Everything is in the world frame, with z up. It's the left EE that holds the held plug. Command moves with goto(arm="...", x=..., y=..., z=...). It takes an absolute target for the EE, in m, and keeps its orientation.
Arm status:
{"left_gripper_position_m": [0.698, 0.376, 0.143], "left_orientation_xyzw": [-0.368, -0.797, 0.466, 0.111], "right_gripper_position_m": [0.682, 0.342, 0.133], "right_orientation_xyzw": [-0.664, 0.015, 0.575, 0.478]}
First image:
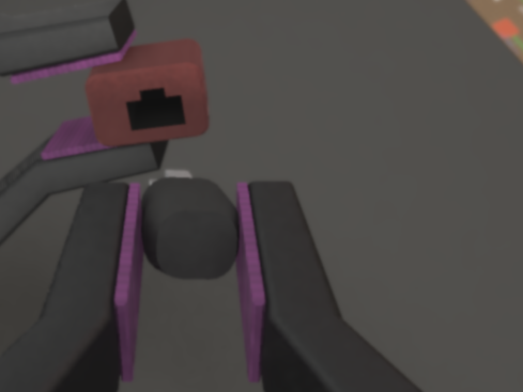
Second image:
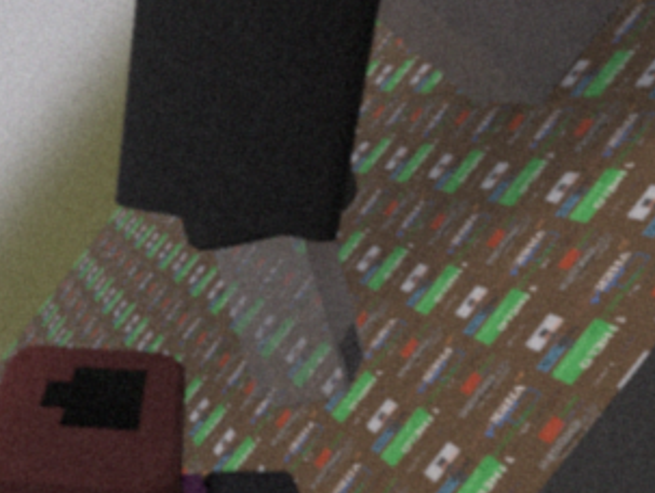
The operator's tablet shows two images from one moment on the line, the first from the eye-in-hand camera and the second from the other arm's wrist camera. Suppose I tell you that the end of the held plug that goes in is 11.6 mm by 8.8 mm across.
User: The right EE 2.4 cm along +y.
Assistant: goto(arm="right", x=0.682, y=0.366, z=0.133)
